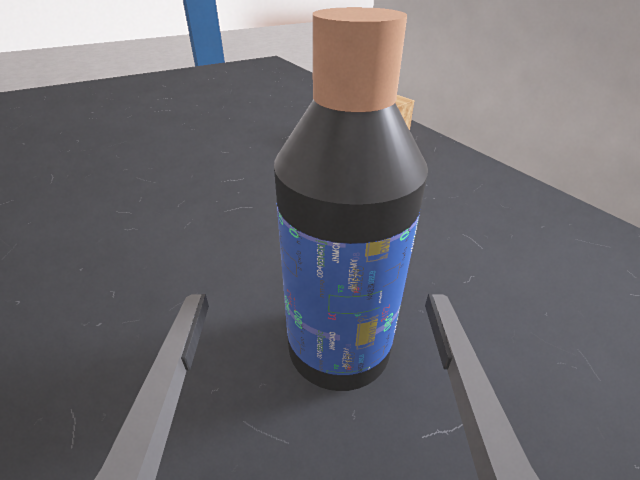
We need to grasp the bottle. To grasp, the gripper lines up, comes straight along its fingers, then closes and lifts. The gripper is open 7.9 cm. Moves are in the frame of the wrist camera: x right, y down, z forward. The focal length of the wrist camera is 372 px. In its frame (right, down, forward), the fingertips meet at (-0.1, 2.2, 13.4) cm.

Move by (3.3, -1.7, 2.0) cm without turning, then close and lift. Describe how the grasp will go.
A finger hits the bottle on the way in.

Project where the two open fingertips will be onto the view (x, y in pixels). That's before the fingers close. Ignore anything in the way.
(300, 250) and (490, 250)
